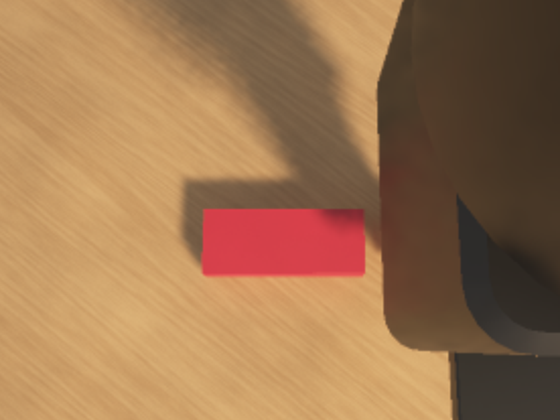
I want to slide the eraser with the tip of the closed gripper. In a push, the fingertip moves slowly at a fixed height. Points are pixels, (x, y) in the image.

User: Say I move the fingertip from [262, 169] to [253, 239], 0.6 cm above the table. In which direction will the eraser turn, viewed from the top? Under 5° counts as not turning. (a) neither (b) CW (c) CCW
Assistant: c
